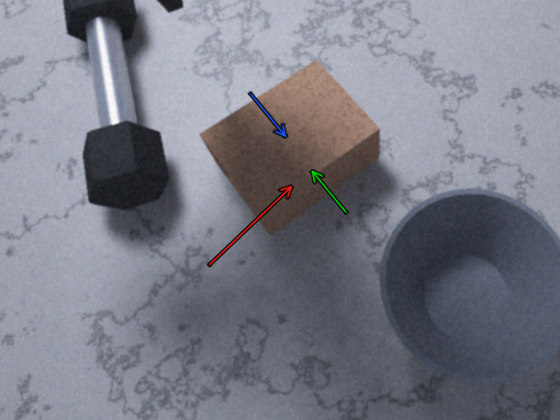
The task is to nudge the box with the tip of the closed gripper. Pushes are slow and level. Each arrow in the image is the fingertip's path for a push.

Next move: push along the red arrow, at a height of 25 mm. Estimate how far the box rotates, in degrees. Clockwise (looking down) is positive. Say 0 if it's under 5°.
-14
